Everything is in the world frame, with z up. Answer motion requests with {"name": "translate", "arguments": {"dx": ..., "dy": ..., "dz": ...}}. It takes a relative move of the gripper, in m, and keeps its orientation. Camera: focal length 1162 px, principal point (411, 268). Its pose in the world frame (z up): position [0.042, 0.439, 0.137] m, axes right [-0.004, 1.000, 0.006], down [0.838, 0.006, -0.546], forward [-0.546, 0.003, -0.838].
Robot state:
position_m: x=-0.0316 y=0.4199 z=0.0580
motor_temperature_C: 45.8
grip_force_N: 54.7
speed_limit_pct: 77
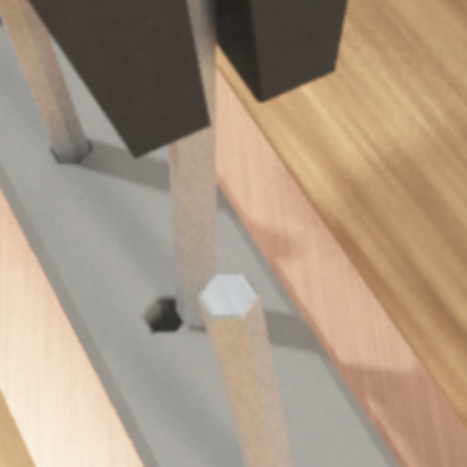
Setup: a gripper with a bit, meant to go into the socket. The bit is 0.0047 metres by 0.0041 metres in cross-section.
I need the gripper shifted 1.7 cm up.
{"name": "translate", "arguments": {"dx": 0.0000, "dy": 0.0000, "dz": 0.0170}}
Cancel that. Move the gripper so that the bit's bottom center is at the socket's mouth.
{"name": "translate", "arguments": {"dx": 0.0001, "dy": -0.0037, "dz": -0.0004}}
